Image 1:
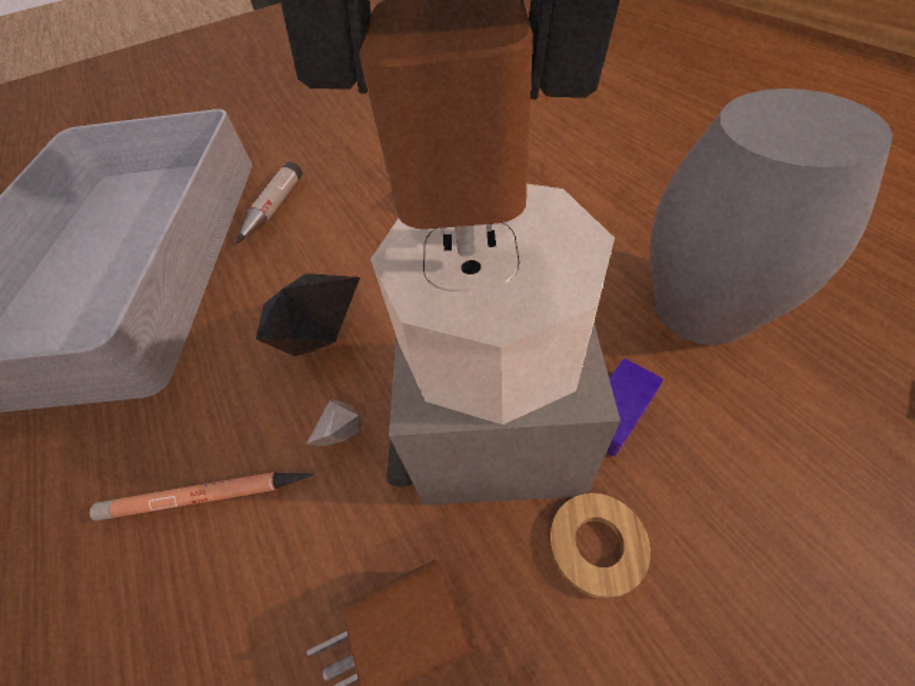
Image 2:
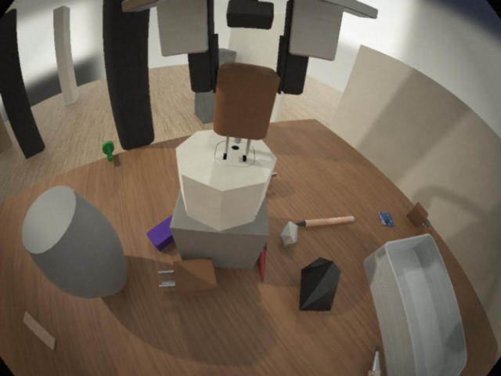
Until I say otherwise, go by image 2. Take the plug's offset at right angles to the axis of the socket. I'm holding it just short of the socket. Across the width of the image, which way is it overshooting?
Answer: To the right.
